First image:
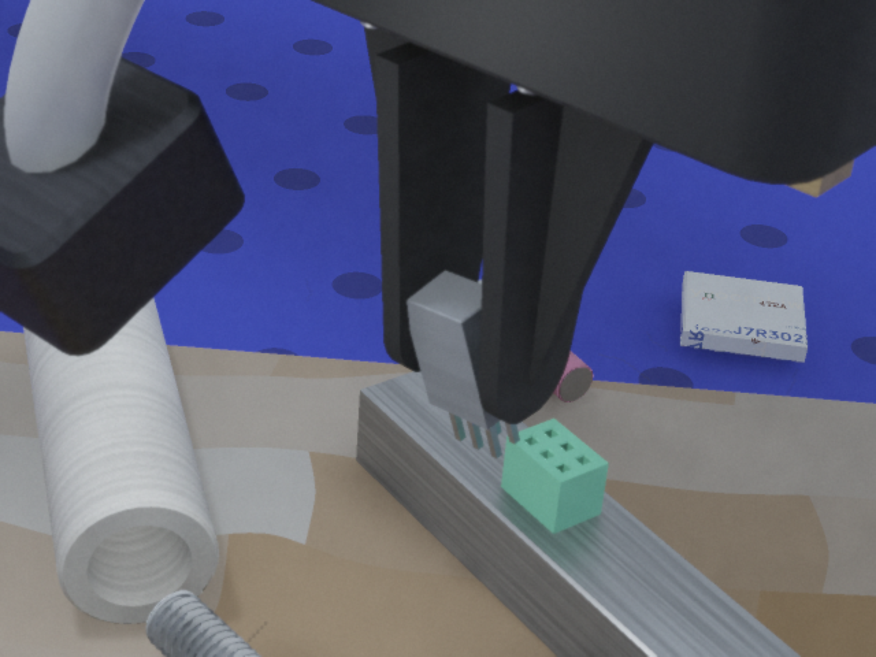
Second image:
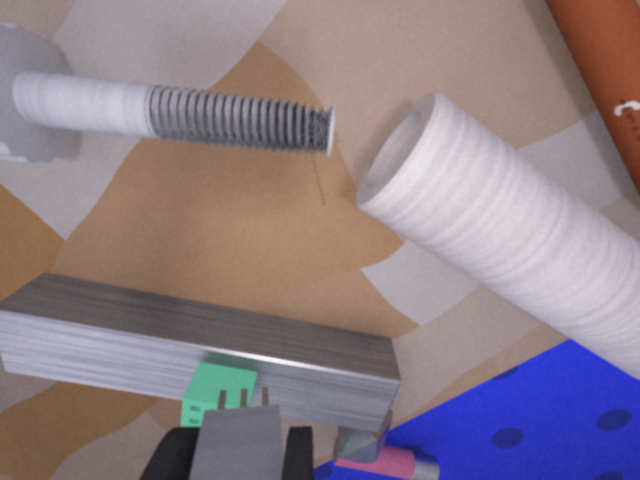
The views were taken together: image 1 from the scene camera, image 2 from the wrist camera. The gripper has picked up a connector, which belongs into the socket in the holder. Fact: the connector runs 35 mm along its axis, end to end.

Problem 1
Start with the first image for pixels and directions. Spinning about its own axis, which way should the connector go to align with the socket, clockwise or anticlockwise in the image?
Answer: It should go clockwise.
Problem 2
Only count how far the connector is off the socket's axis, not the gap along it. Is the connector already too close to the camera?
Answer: Yes
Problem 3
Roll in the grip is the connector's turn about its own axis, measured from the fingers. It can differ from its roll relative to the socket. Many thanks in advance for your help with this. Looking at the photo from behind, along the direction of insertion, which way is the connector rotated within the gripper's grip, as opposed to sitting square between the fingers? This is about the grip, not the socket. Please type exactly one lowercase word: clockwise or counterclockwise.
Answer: clockwise
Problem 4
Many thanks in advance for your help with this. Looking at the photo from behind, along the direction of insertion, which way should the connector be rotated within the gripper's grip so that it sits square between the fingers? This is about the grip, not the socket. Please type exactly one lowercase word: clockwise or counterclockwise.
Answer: counterclockwise
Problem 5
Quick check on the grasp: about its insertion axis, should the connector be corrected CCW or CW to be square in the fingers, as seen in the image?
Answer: CCW
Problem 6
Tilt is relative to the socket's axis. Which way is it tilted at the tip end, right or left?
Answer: right
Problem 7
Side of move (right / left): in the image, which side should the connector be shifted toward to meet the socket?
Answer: Right
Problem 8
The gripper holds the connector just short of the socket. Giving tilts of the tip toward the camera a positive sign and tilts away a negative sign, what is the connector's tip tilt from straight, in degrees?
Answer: -3°
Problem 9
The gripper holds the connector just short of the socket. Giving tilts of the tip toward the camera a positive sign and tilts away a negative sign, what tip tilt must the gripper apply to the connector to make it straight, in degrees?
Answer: +3°
